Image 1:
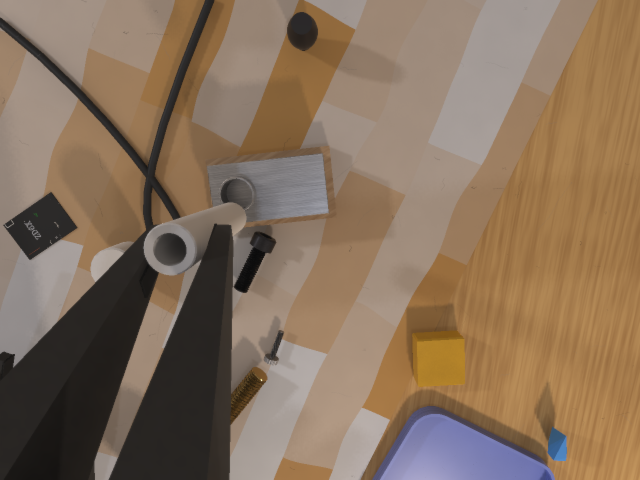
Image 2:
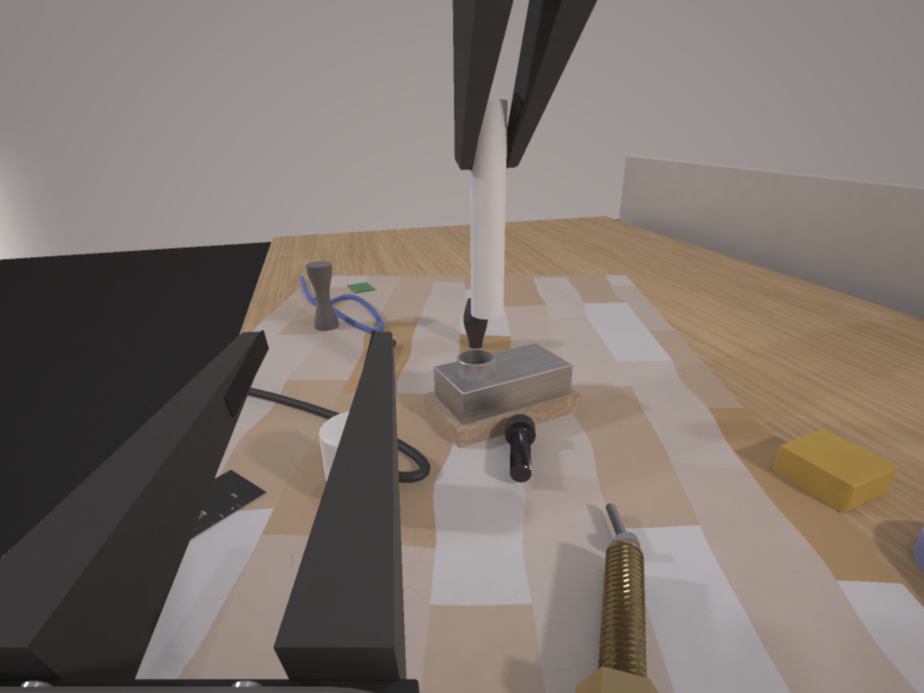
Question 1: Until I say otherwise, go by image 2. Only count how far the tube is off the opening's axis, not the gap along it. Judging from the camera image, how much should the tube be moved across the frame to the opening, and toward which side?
7.0 mm toward the left

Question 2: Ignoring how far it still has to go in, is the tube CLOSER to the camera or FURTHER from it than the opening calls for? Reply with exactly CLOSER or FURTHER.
CLOSER
